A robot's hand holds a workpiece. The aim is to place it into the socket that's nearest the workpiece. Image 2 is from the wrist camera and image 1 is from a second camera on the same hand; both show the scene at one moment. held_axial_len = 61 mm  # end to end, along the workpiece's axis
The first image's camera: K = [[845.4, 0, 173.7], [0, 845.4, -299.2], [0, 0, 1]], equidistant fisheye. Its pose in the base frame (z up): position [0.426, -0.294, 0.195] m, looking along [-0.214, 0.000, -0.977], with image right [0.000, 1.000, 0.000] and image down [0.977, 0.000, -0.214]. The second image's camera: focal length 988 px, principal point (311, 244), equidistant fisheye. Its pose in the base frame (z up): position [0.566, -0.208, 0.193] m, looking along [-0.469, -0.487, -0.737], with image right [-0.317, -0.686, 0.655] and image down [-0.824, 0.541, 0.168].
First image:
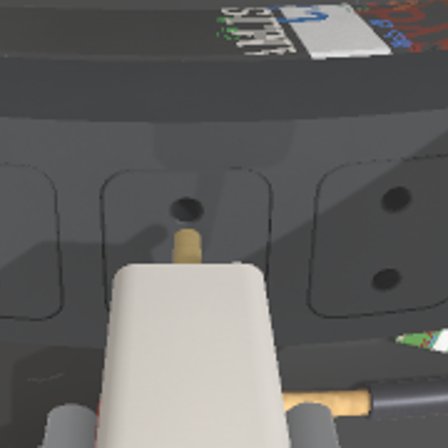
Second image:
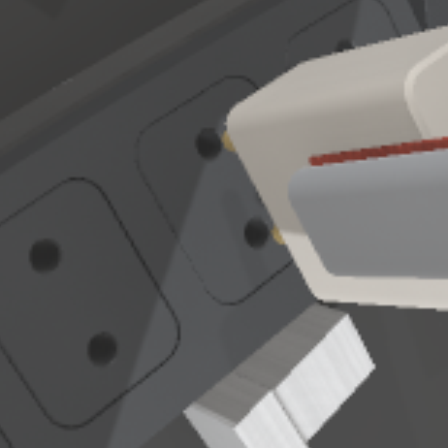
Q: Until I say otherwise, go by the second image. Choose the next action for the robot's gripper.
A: It's lined up and straight, so guide it straight in.
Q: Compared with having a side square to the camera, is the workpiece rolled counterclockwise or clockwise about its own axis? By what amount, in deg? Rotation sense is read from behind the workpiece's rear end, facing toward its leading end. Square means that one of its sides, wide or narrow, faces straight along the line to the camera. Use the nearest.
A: counterclockwise, 26.4 deg
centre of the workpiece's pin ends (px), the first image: (186, 279)
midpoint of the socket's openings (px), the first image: (186, 252)
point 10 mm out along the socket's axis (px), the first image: (186, 285)
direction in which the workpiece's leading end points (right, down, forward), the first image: [0.00, 0.01, 1.00]
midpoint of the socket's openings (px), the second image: (234, 189)
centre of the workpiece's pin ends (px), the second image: (256, 186)
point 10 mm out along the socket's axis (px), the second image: (263, 186)
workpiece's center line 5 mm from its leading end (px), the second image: (272, 185)
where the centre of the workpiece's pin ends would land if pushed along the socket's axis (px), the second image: (233, 188)
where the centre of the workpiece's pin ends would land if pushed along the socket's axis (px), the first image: (186, 253)
